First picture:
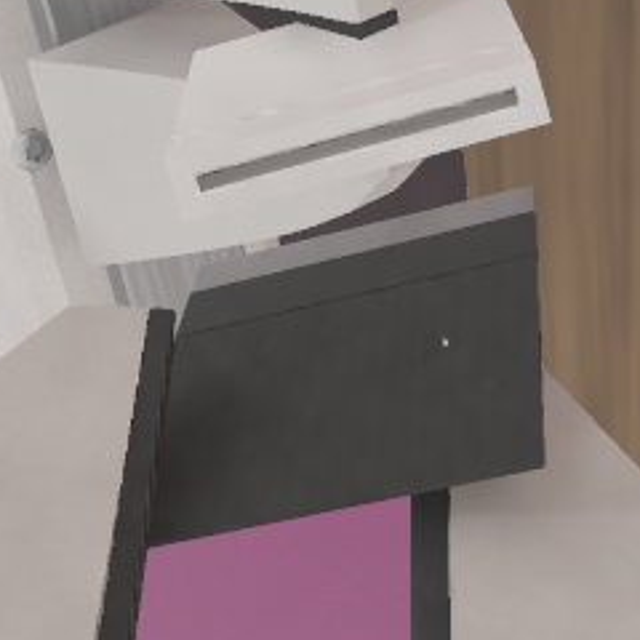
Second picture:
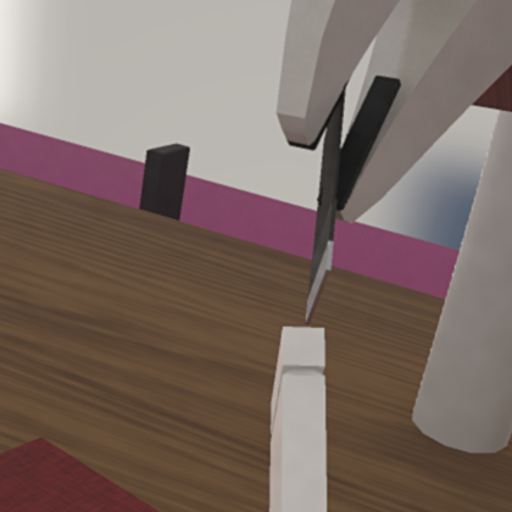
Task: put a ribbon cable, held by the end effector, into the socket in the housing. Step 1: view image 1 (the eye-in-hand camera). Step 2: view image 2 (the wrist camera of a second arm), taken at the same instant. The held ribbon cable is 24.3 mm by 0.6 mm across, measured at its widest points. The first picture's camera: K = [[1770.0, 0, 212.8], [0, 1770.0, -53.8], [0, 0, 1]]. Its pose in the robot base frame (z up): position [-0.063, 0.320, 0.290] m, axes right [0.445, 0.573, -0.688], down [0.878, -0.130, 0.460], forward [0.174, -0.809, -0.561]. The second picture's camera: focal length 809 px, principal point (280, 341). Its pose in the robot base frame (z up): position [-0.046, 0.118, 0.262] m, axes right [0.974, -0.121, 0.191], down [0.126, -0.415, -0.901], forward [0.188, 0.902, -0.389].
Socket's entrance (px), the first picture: (356, 141)
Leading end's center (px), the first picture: (364, 230)
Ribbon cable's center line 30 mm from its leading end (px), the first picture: (322, 480)
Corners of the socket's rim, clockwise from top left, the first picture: (194, 177), (516, 89), (520, 105), (200, 193)
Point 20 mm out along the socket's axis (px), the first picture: (363, 233)
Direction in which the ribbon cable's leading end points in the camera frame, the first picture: [0.16, -0.30, 0.94]
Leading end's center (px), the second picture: (316, 299)
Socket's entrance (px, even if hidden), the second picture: (294, 370)
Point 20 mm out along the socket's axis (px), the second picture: (295, 243)
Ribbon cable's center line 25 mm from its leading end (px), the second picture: (331, 144)
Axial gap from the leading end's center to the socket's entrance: 11 mm
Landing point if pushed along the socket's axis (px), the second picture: (317, 369)
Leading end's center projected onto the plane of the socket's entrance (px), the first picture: (360, 181)
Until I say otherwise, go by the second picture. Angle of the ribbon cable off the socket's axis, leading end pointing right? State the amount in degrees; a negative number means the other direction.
-5.4
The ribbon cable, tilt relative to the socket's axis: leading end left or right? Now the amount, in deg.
Left, 5.4°
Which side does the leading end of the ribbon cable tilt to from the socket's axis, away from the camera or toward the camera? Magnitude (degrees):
Away, 7.0°
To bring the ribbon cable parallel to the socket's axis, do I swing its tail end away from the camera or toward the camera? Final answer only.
Away
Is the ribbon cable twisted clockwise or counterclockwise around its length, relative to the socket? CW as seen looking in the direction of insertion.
Counterclockwise
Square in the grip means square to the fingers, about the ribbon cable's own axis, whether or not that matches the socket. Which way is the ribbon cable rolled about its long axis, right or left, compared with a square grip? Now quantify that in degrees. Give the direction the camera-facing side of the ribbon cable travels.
Right, 23.0°
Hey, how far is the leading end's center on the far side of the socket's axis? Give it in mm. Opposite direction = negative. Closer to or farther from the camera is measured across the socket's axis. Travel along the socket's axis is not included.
0
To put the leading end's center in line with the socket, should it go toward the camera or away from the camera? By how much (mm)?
0 mm
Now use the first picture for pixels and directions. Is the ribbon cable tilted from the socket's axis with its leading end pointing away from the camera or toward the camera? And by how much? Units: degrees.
Toward, 6.2°
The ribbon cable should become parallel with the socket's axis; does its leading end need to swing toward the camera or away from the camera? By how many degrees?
Away, 6.2°
